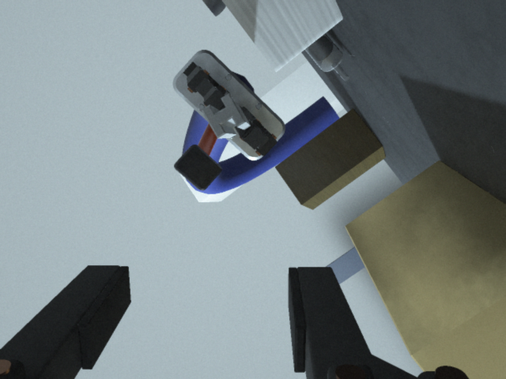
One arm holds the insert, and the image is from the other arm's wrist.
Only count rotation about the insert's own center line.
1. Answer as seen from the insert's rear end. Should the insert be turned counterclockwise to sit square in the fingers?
No
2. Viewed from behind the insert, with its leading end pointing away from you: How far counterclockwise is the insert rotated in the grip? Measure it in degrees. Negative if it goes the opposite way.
17
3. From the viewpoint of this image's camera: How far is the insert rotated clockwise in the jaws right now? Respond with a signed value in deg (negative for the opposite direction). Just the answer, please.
17
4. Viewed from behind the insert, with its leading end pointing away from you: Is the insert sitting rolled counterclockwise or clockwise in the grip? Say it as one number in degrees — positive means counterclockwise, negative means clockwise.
17
